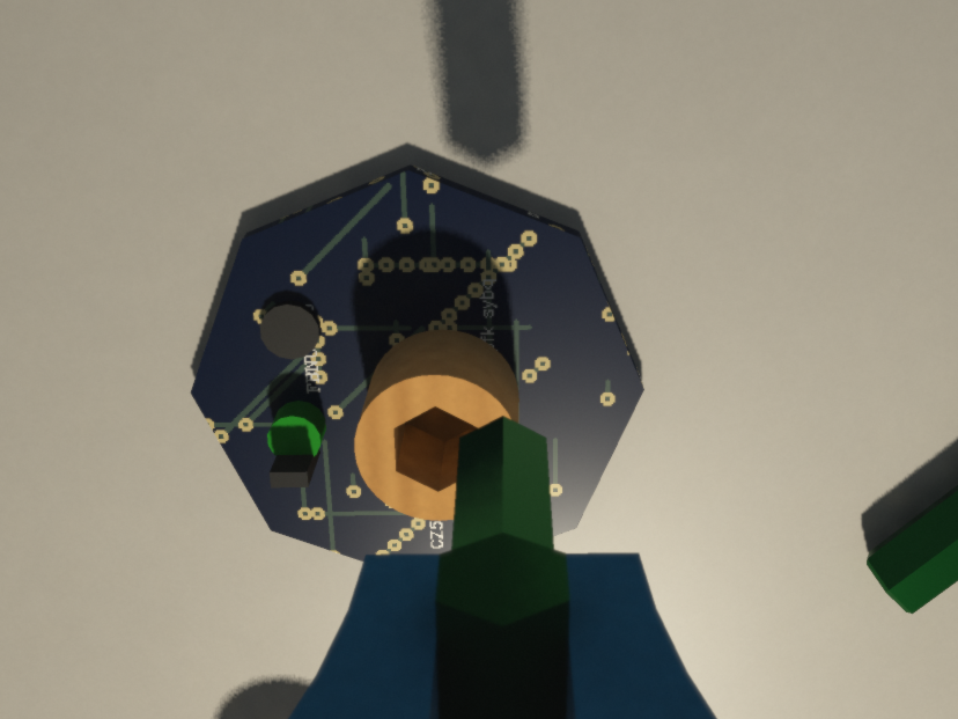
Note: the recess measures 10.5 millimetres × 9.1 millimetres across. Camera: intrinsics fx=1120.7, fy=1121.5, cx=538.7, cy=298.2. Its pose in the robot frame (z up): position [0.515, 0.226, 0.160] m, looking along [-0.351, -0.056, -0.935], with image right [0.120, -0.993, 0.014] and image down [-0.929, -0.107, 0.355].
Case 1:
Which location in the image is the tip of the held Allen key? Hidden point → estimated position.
[503, 456]

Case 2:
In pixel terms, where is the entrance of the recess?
[436, 449]

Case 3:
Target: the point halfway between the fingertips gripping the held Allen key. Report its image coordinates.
[502, 634]

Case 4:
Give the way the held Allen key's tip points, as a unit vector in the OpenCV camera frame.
[-0.03, -0.39, 0.92]

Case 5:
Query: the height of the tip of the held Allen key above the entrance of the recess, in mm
12

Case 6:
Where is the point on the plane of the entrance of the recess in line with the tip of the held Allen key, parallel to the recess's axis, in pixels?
[504, 403]

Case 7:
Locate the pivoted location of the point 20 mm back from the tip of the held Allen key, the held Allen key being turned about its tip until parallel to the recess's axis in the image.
[499, 576]

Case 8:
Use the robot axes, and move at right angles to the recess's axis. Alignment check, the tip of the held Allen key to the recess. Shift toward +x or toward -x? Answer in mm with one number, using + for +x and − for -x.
-6

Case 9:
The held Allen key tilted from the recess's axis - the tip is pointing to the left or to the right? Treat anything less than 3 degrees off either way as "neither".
neither

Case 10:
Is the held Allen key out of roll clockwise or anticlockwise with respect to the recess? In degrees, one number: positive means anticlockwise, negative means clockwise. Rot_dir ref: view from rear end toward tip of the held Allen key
-0.8

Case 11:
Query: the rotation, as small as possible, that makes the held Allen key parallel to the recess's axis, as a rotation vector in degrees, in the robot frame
[-1, 2, 0]

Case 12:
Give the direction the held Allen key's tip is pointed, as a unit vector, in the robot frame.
[0.04, 0.02, -1.00]

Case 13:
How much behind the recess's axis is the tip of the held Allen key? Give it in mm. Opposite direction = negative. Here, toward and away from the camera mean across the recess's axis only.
-6

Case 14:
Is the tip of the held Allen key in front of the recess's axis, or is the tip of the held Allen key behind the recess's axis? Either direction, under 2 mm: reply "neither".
In front

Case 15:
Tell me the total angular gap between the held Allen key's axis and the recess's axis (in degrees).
2.3
